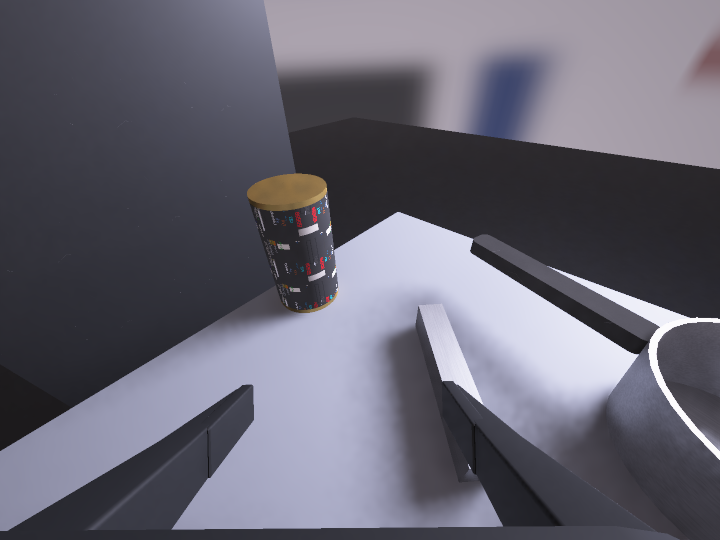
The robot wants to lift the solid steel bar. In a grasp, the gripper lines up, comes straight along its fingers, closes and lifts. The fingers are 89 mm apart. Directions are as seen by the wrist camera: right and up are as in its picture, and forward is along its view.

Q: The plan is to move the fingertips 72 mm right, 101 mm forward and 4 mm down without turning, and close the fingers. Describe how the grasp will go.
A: It's held firmly, and lifts cleanly.

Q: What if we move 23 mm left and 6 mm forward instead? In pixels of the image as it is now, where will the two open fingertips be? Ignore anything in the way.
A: (212, 396) and (391, 393)

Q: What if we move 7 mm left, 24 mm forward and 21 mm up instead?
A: (258, 345) and (416, 341)
